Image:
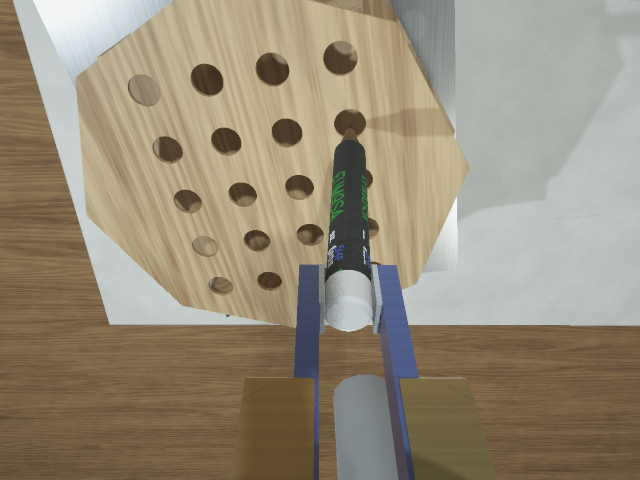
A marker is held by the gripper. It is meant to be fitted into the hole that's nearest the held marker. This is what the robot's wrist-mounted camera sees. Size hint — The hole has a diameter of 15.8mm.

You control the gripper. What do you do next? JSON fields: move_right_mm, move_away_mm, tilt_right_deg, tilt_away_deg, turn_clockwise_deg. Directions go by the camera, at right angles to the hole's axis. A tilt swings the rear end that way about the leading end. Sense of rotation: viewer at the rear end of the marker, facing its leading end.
{"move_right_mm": -0.1, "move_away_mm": 0.1, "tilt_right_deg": 0, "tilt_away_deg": 0, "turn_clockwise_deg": 0}
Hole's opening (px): (350, 124)
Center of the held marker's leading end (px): (350, 125)
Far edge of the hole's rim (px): (349, 139)
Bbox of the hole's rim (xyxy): [334, 108, 366, 139]
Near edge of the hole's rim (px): (350, 108)
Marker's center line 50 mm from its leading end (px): (349, 176)
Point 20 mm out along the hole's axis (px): (349, 142)
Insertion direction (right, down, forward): [0.05, -0.60, 0.80]
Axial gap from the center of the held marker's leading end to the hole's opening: 1.8 mm
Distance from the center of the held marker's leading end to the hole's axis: 0.1 mm
